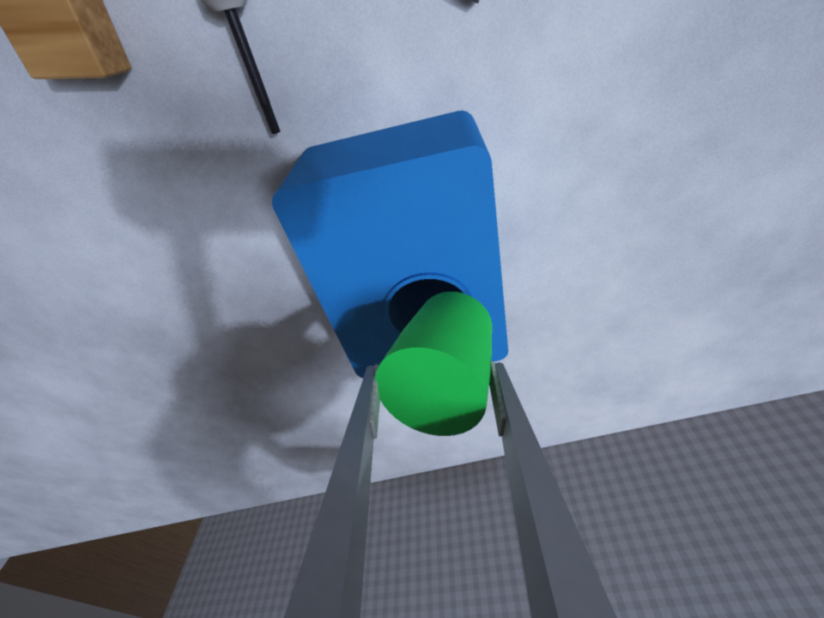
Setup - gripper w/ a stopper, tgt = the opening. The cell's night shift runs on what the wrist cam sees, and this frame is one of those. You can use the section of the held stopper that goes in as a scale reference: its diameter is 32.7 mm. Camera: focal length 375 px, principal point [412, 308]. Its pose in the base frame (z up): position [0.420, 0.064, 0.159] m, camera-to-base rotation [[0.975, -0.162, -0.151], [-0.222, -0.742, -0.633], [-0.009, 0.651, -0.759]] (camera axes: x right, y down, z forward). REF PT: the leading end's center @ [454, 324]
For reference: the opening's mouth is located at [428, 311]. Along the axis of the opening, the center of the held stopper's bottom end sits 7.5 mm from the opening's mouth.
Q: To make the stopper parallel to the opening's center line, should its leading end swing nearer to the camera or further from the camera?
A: nearer
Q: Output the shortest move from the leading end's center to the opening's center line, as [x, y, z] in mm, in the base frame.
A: [-9.7, 2.1, 0.0]
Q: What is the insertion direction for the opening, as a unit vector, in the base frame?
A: [0.00, 0.00, -1.00]
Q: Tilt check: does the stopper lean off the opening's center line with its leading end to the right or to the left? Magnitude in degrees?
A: 15° right
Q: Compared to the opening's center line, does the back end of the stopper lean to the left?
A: yes
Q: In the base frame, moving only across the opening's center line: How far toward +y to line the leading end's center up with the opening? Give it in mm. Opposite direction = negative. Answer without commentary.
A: 2
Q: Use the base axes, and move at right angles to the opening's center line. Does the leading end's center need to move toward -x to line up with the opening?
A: yes
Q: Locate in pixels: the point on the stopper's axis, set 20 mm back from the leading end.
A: [443, 354]
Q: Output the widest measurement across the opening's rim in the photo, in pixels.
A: 81
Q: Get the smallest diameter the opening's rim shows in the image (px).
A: 61
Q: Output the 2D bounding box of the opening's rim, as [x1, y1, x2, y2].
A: [388, 278, 469, 340]
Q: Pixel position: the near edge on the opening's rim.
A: [425, 279]
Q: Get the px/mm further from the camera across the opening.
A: 1.9
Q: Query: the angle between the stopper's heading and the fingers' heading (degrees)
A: 19
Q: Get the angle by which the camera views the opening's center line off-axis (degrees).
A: 41
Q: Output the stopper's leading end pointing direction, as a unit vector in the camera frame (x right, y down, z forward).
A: [0.29, -0.49, 0.82]
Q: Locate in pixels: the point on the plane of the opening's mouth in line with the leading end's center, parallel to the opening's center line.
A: [453, 311]
